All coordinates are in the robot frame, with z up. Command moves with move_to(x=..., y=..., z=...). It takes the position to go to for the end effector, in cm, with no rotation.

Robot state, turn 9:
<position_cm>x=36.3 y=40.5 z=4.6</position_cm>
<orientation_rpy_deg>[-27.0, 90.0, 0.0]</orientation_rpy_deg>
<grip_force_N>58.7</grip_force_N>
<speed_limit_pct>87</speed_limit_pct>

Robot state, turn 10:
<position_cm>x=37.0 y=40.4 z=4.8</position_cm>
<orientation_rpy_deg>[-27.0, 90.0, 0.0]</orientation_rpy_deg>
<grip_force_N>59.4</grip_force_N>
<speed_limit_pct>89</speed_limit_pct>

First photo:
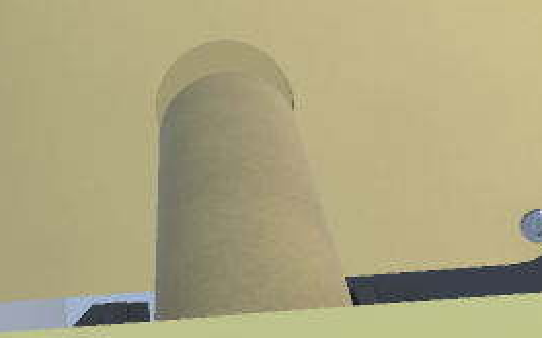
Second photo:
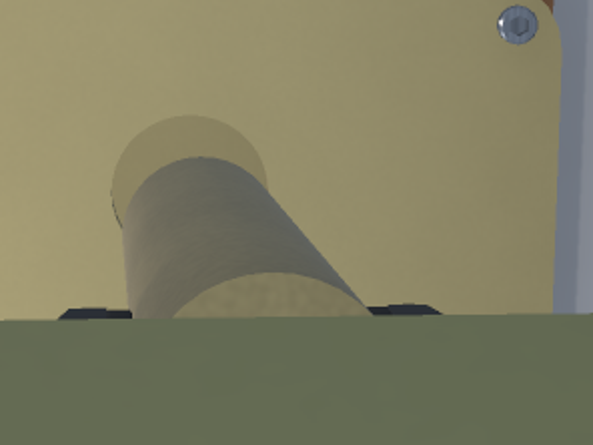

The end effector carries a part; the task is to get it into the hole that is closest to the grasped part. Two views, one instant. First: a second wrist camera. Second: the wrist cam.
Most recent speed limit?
89%
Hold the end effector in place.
move_to(x=37.0, y=40.4, z=4.8)
